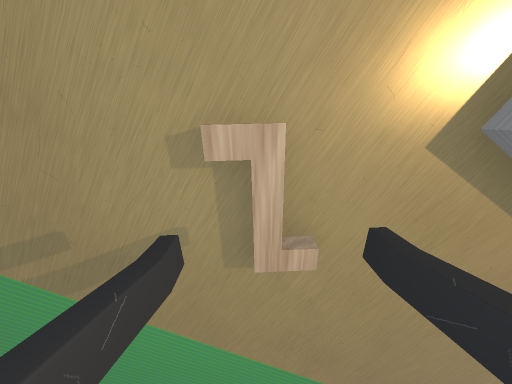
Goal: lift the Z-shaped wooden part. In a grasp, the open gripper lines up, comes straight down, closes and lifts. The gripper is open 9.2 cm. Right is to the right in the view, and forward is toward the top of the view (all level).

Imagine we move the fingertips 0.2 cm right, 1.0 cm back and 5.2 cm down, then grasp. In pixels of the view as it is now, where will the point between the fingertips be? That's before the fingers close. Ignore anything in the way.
(268, 214)

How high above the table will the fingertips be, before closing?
2.3 cm

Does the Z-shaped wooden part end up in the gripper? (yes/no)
no
